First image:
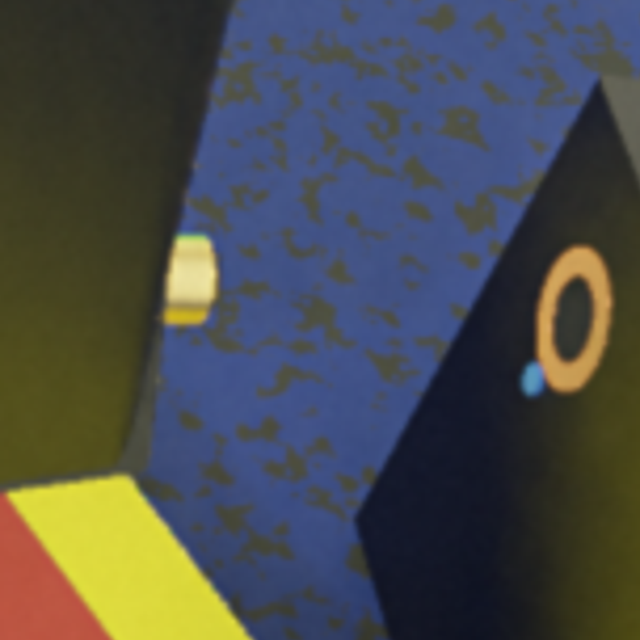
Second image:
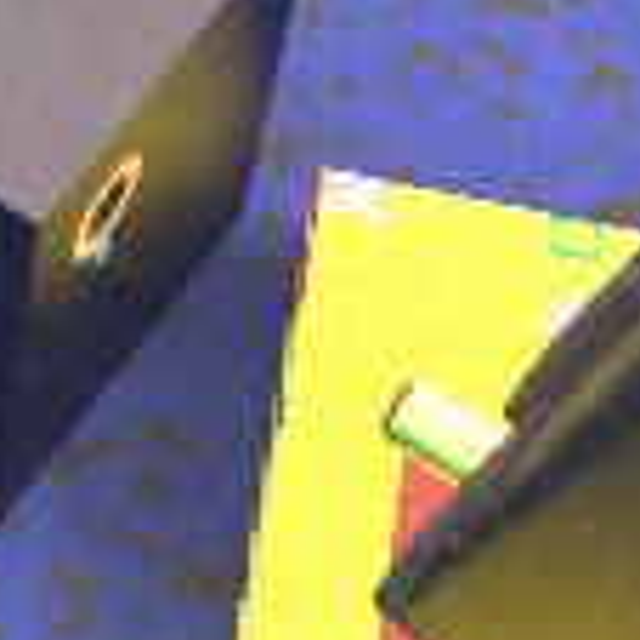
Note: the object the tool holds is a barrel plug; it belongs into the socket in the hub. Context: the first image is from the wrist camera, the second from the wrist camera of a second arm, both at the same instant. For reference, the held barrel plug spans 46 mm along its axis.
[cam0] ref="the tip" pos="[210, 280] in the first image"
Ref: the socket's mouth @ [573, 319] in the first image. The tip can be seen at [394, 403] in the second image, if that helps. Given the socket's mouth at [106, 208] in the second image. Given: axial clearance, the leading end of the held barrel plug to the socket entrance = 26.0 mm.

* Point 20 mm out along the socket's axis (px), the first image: [300, 310]
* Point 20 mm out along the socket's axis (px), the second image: [336, 345]
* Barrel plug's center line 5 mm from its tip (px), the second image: [454, 440]
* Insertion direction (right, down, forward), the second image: [-0.81, -0.48, 0.33]
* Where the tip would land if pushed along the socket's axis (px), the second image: [93, 222]
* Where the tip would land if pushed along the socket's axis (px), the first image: [567, 293]
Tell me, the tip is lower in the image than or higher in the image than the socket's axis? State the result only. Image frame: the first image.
Higher
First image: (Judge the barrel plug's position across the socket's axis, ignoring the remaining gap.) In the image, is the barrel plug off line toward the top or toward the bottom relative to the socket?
Toward the top
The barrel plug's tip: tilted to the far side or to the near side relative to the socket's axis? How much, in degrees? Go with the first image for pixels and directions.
1 deg to the near side
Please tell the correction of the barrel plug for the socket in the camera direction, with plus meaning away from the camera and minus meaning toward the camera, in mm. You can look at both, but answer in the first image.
-1 mm
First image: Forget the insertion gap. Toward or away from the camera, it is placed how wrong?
Too far away from the camera
